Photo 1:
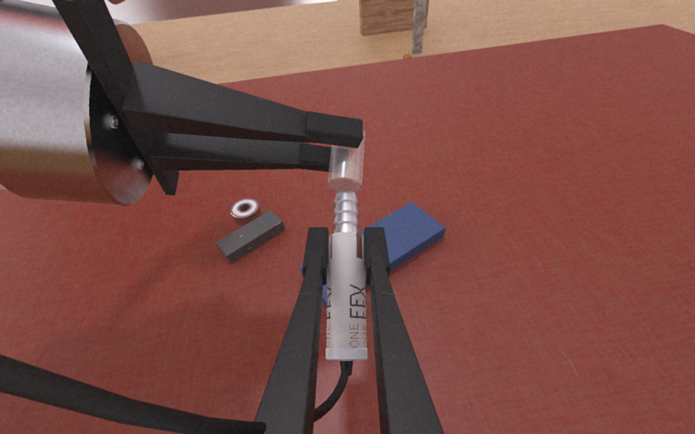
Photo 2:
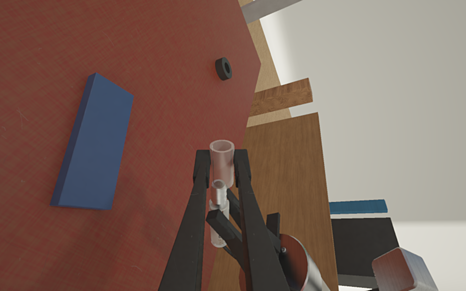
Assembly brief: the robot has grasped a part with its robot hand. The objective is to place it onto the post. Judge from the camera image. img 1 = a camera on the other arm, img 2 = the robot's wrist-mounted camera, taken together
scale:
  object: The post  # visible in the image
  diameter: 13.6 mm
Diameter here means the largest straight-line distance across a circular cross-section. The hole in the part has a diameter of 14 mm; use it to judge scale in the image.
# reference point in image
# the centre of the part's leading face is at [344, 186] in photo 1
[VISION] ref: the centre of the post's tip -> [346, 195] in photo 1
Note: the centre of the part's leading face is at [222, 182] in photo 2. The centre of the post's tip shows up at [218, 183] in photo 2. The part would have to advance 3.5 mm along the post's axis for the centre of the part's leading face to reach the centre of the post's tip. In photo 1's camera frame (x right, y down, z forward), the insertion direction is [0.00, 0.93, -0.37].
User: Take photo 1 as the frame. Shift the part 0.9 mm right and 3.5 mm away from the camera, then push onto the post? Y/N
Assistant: No. Tilt the part's tail end 4.3° left, pivoting on its leading end. Then make that move, and guide it straight on.
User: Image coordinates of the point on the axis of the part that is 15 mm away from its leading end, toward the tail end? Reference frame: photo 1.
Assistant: [346, 161]
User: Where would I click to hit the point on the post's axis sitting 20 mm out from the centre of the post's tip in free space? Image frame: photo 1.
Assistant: [346, 162]
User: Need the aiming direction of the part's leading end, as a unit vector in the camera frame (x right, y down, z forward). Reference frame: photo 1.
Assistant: [-0.07, 0.92, -0.38]
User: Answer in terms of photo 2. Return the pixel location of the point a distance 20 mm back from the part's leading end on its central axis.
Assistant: [222, 161]
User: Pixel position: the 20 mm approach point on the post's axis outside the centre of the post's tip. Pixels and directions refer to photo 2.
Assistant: [217, 165]
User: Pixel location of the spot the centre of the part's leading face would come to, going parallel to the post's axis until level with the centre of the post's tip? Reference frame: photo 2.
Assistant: [222, 185]
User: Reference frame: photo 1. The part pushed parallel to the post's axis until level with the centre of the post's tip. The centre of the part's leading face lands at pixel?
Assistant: [344, 192]
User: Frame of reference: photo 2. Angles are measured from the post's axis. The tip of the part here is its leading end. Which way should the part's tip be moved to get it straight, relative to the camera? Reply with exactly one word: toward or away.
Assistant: away
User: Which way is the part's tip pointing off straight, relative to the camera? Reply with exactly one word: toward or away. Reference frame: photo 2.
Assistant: toward
